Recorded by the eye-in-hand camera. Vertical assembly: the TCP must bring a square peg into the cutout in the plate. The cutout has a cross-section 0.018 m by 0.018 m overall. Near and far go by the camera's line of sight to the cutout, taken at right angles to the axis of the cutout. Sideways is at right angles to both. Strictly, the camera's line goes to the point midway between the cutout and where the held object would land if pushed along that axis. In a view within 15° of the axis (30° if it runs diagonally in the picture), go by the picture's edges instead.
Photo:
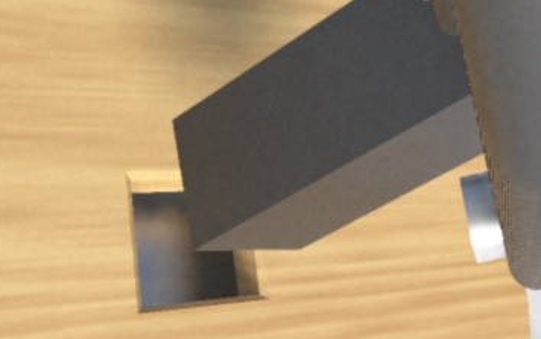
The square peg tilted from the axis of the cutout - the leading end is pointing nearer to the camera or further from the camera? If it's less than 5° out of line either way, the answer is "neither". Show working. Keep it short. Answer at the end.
If it were straight, the square peg would be seen about 32° from end-on
It's seen about 45° from end-on
Its tail end leans 45 - 32 = 13° further from the camera, so its leading end points nearer to the camera
Final answer: Nearer
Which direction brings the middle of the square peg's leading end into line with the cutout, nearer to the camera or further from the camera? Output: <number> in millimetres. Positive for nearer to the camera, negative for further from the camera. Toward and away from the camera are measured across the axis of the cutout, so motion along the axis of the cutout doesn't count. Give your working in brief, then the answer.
Leading end at [234, 188], cutout at [199, 236]
Gap along the axis ≈ 17.5 mm
Pushed straight in, it lands at [177, 224]
Its miss has a component of 12.2 px nearer to the camera
Scale that way ≈ 6.5 px/mm
Offset = 12.2 / 6.5 = 1.9 mm
Final answer: -1.9
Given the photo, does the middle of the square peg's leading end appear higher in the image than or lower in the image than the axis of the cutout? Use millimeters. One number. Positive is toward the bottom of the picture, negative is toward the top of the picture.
-3.2
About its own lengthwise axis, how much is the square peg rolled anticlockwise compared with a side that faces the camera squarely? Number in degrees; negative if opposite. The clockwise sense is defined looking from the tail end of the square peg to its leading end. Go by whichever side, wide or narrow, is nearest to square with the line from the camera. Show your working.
Across its leading end, its midline runs from [224, 131] to [245, 247]
Square to the camera, that would run from [203, 135] to [266, 241]
So it's rolled about 26° clockwise
Final answer: -26
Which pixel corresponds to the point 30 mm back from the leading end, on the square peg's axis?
[394, 93]
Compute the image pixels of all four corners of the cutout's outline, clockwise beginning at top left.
[133, 178], [247, 175], [263, 293], [144, 305]
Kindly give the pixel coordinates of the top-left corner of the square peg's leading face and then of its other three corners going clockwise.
[173, 126], [270, 136], [293, 247], [193, 247]
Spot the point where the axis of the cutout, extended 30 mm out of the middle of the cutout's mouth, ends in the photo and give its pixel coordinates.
[305, 173]
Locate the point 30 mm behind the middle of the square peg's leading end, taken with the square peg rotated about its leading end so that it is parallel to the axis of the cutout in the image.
[357, 110]
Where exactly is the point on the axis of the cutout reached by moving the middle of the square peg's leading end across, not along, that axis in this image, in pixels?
[257, 202]
